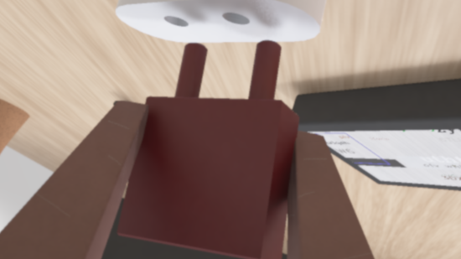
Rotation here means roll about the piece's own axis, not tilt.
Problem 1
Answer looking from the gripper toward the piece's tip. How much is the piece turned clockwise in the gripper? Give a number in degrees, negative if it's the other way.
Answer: -28.0
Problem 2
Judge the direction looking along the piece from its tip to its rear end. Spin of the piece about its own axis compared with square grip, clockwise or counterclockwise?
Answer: Clockwise
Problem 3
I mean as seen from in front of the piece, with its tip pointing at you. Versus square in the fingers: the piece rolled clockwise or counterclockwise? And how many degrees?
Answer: Clockwise, 28.0°
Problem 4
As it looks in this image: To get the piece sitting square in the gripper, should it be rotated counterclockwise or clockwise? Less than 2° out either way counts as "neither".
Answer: Clockwise
